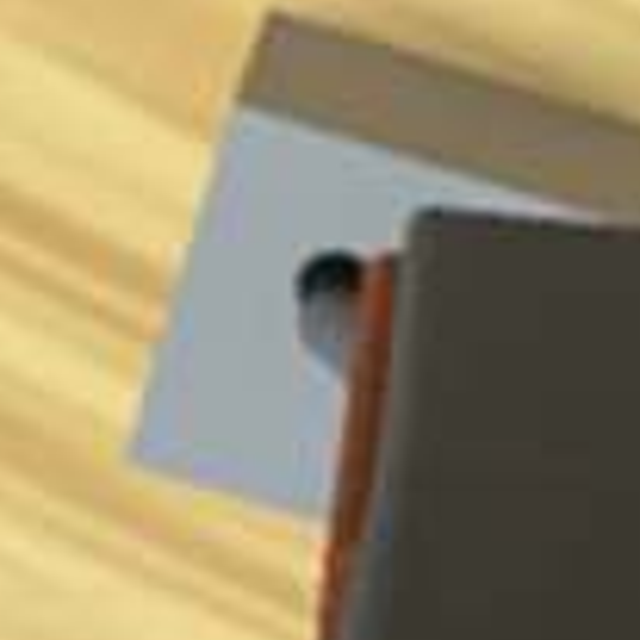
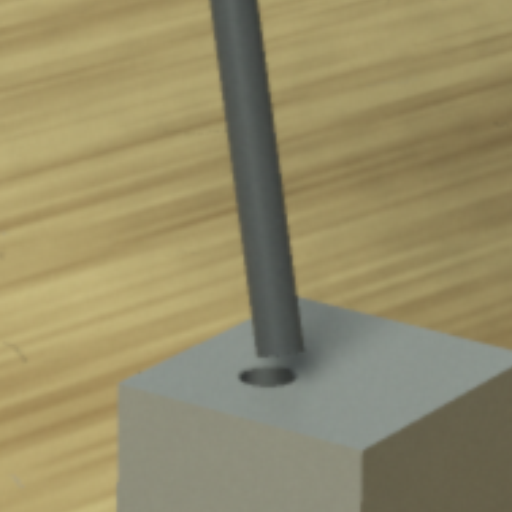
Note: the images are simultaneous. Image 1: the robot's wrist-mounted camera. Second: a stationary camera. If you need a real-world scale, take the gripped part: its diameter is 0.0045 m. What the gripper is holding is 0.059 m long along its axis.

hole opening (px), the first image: (336, 288)
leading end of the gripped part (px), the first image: (332, 322)
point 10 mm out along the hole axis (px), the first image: (322, 358)
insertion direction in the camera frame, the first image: [0.03, -0.23, 0.97]
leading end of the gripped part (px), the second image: (280, 355)
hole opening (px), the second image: (267, 376)
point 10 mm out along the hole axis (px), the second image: (269, 275)
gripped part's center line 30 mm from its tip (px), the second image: (238, 36)
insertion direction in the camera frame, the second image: [-0.03, 0.95, 0.32]
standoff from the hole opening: 2.3 mm
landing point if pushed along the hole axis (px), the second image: (280, 378)
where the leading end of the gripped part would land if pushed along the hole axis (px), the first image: (335, 307)
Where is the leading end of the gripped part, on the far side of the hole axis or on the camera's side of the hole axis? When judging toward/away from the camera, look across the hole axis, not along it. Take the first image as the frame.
far side
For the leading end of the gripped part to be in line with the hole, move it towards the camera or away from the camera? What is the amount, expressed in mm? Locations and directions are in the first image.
towards, 1.3 mm
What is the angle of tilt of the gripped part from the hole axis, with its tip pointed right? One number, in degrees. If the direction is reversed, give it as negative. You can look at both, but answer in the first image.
-14
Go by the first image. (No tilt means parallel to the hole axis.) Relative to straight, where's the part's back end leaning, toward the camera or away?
It's leaning toward the camera.
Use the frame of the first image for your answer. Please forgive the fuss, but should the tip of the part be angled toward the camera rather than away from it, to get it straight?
Yes
